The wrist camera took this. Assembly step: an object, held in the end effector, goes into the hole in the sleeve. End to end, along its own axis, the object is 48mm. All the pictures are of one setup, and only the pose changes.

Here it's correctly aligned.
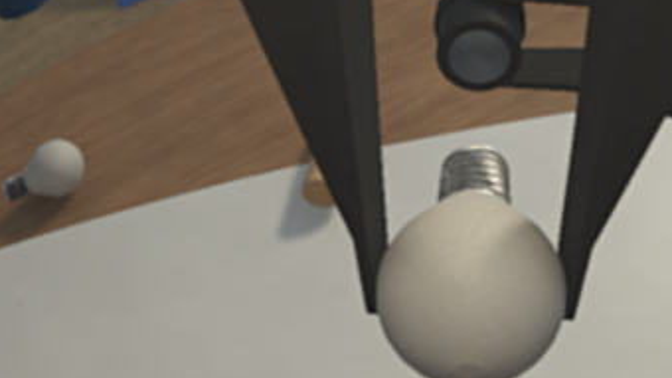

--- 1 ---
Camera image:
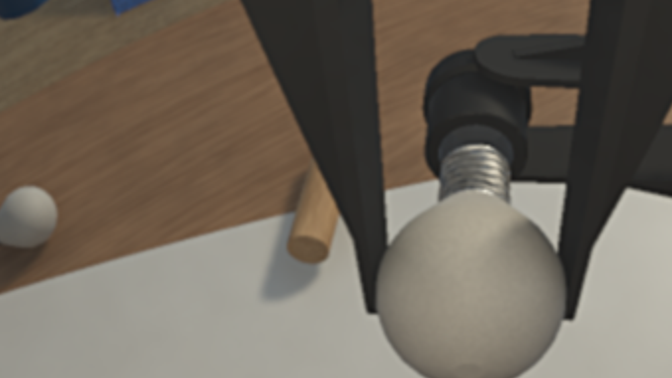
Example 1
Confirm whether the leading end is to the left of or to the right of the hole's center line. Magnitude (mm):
0.0 mm
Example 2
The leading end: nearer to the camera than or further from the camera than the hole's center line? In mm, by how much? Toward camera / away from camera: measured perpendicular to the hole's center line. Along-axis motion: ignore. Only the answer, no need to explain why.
0.2 mm further
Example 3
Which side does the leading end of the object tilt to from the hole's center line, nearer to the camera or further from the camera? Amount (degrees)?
0.0°
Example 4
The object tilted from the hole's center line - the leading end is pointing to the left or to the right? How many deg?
0.0°
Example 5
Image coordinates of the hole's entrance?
[475, 154]
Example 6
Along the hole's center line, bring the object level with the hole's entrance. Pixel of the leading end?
[475, 155]

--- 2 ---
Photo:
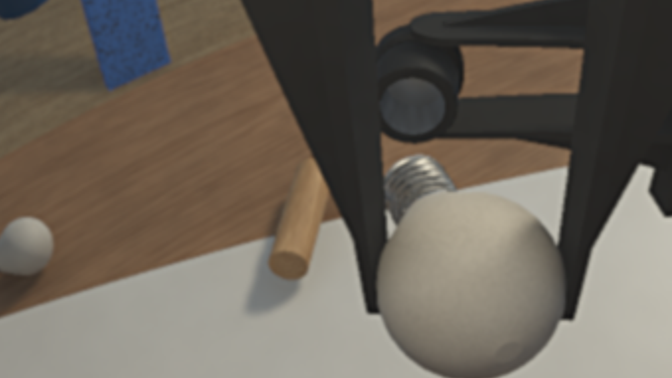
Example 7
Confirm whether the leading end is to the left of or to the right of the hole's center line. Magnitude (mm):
1.8 mm right
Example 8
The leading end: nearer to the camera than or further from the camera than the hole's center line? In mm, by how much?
0.4 mm further
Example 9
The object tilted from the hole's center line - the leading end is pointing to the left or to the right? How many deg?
20.4° left
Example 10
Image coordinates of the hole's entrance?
[412, 106]
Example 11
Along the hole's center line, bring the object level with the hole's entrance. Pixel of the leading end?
[420, 109]

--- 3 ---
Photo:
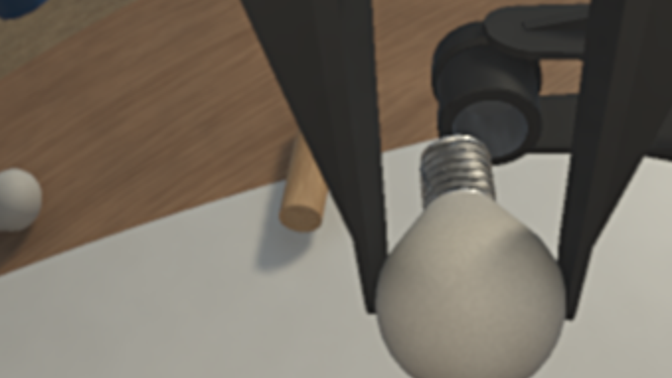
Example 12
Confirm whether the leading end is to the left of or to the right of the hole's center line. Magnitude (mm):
7.2 mm left
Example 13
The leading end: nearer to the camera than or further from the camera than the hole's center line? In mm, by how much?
0.2 mm nearer
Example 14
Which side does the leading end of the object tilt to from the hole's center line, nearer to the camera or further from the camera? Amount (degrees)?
6.3° nearer
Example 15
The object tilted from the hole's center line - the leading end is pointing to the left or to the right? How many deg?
4.2° left
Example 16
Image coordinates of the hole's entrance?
[490, 130]
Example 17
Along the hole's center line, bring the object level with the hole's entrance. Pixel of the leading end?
[454, 130]

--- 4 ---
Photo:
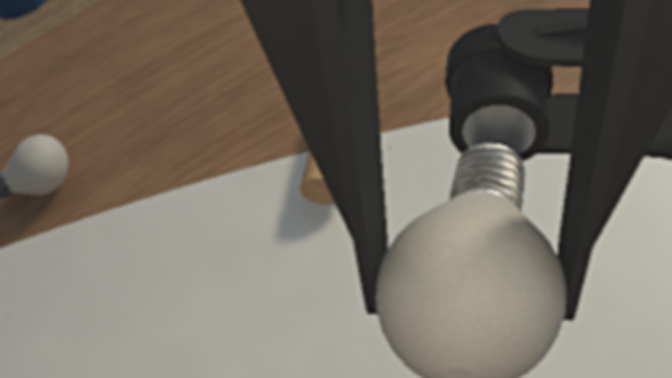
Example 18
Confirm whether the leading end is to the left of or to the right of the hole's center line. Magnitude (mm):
1.5 mm left
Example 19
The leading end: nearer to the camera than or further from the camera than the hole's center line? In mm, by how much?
0.9 mm nearer
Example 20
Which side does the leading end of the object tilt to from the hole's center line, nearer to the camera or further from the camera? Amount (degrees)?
4.9° further
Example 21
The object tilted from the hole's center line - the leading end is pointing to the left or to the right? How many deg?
5.3° right
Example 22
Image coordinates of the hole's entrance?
[499, 132]
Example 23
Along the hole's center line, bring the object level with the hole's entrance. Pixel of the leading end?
[491, 129]

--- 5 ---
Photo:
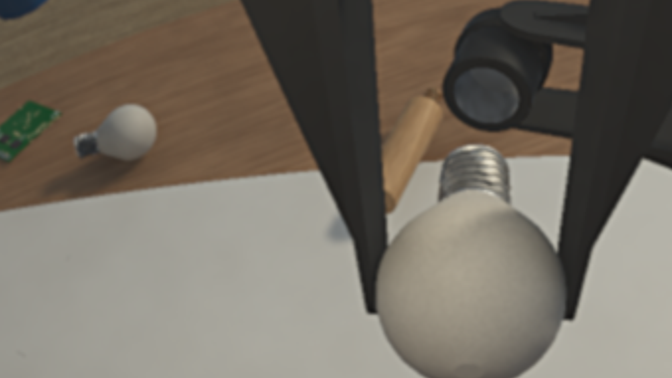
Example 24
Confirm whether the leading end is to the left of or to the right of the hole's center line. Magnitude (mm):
3.9 mm right
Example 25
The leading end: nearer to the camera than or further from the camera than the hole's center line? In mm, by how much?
2.1 mm nearer
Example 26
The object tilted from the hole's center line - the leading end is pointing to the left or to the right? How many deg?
12.1° left
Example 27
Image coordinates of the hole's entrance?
[485, 96]
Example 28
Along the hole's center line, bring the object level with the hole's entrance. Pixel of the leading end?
[504, 95]
